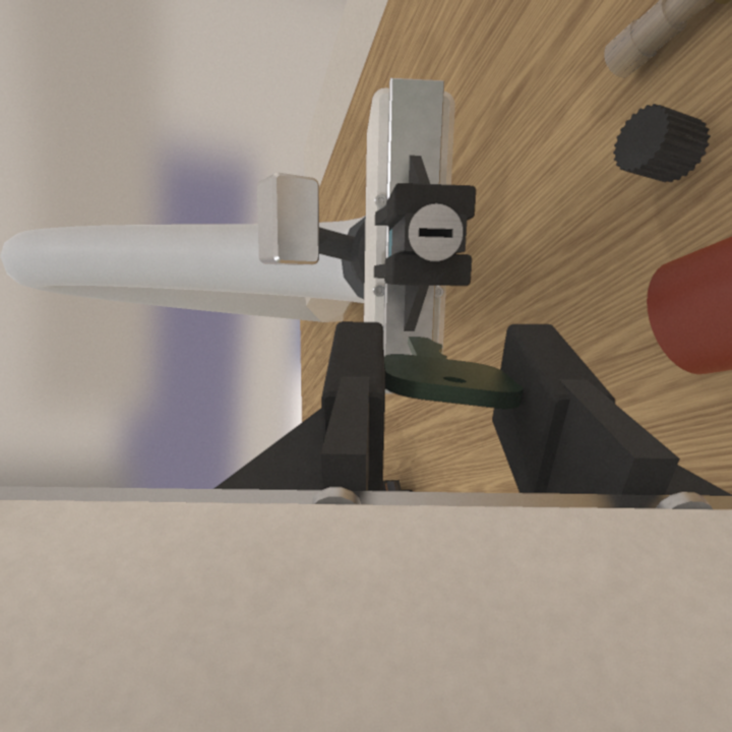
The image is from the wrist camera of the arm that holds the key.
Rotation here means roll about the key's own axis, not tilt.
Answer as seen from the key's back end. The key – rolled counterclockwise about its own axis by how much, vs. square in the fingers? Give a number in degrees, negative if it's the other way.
-6
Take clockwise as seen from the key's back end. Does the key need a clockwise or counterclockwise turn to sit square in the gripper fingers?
counterclockwise
